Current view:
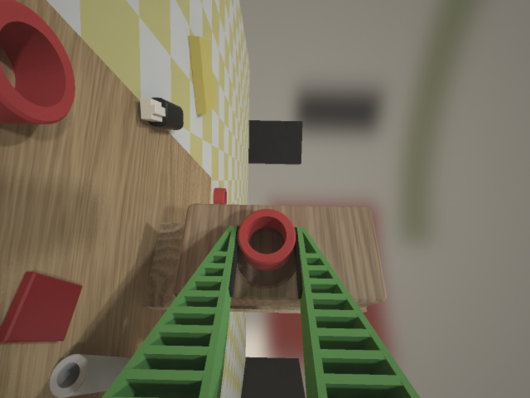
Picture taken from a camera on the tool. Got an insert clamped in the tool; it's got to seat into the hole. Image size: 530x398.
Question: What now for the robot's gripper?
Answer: Move the insert 5 mm nearer to the camera. Then slide it straight in.
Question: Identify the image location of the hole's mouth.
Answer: [265, 253]
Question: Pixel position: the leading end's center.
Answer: [266, 243]
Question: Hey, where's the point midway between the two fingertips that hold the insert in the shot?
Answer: [266, 231]
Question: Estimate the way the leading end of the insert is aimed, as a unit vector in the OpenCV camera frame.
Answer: [0.01, 0.46, 0.89]
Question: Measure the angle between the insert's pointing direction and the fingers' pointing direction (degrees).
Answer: 69 degrees
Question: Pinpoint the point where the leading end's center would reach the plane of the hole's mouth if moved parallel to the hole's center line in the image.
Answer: [266, 244]
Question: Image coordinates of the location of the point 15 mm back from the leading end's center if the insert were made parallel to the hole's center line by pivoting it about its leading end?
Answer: [267, 234]
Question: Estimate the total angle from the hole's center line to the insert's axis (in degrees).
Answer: 1 degree
